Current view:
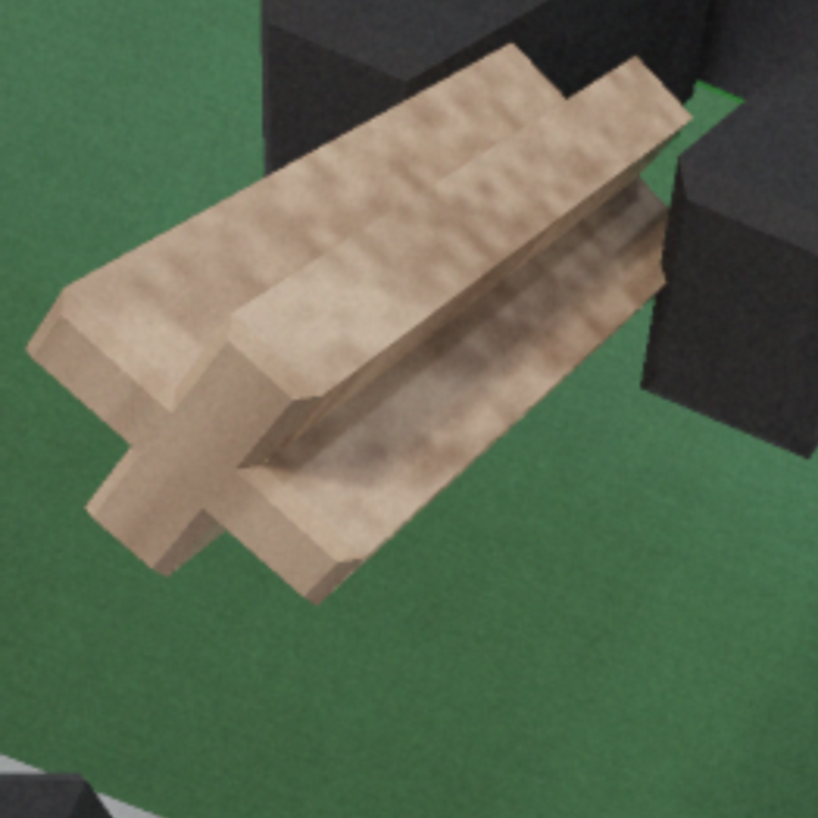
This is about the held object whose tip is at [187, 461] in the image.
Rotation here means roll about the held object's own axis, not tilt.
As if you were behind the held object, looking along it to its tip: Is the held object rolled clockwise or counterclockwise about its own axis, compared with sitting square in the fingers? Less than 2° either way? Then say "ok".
counterclockwise

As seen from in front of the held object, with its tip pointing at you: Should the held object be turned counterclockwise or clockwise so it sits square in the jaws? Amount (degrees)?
29° counterclockwise

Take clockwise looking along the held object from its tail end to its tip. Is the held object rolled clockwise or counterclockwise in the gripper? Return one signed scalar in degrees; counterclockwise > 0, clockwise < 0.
+29

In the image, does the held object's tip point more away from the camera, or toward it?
toward
